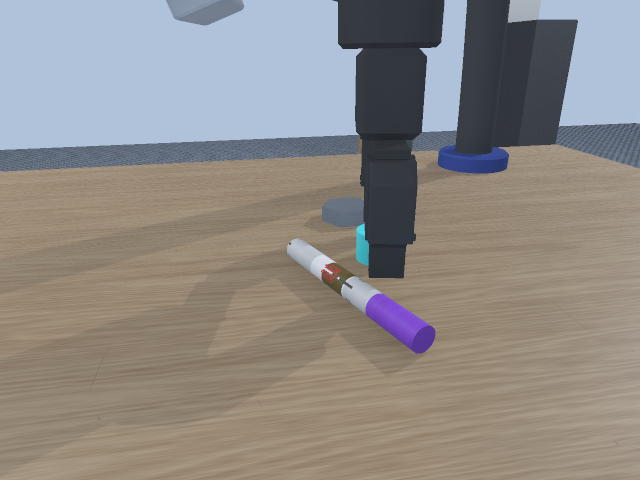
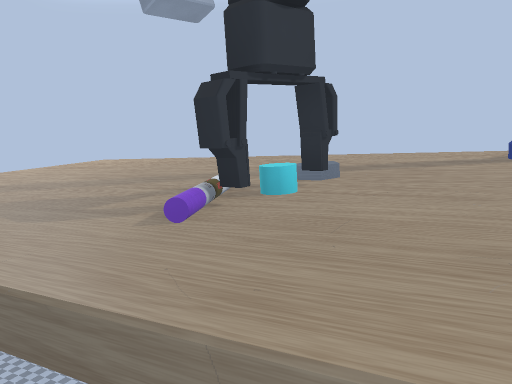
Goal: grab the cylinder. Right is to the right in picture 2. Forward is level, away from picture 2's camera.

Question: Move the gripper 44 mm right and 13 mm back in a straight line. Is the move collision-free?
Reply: Yes.
